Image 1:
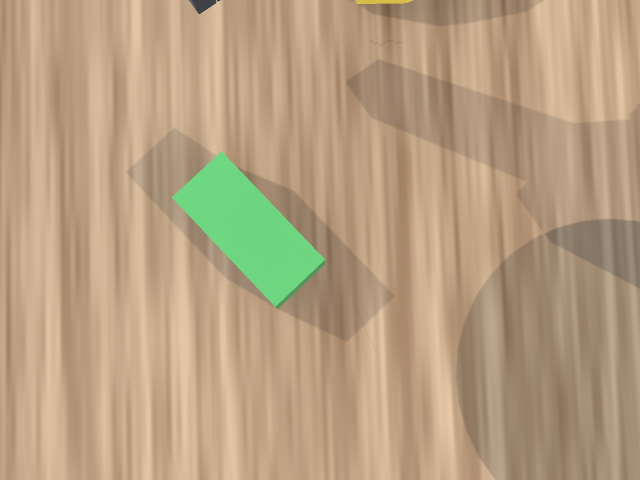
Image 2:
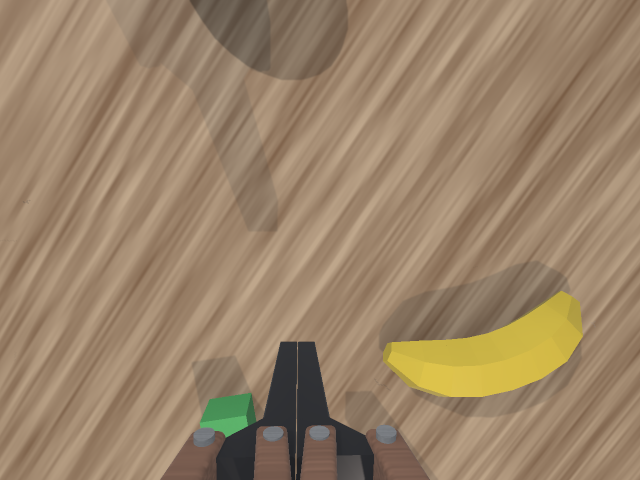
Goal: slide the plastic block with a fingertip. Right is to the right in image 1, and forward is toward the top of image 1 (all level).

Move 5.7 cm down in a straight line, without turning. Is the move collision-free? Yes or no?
No
